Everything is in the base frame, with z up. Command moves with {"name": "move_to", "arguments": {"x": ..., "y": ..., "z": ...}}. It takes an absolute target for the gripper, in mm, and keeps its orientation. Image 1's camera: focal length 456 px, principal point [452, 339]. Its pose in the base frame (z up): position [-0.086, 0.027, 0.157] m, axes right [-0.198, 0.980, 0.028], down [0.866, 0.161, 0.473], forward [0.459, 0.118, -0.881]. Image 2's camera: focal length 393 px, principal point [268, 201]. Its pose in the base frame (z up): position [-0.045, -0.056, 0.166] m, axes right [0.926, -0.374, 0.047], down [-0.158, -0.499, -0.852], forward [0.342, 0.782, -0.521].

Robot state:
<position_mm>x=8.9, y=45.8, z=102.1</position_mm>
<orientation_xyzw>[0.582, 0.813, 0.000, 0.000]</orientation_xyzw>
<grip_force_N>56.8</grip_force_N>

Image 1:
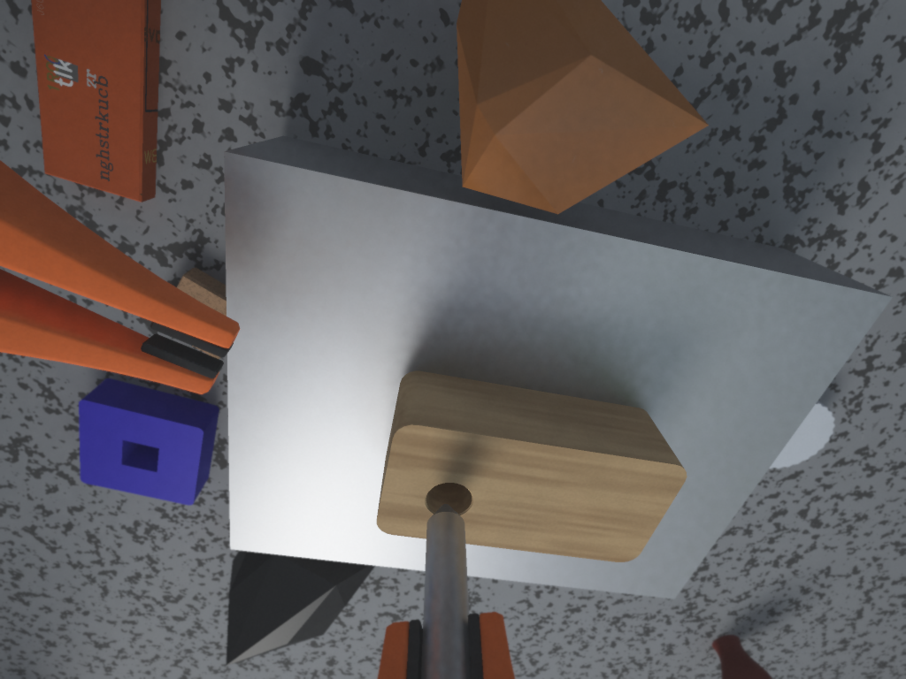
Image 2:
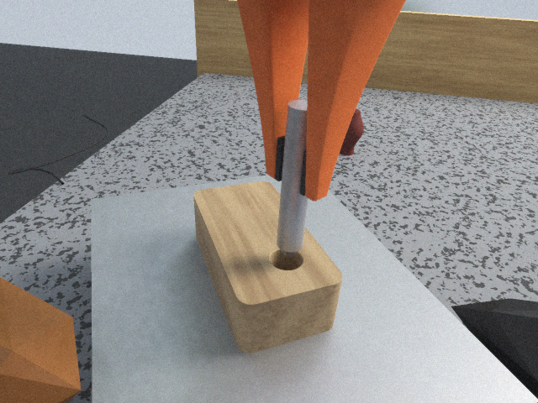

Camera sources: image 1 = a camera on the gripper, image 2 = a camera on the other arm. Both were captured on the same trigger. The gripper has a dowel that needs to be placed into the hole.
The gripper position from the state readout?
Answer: x=8.9, y=45.8, z=102.1
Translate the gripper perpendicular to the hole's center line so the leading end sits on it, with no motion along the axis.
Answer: {"name": "move_to", "arguments": {"x": 8.5, "y": 46.7, "z": 102.1}}
